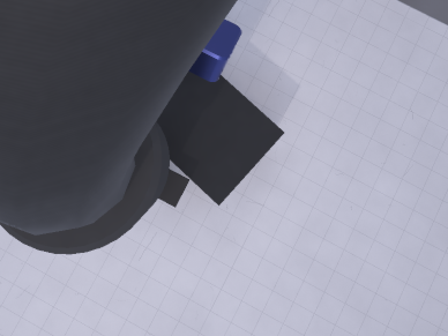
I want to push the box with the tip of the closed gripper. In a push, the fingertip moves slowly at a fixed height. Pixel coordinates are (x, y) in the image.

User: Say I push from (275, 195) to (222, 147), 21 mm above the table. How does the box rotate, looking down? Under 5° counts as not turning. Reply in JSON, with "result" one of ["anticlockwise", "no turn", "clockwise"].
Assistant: {"result": "no turn"}
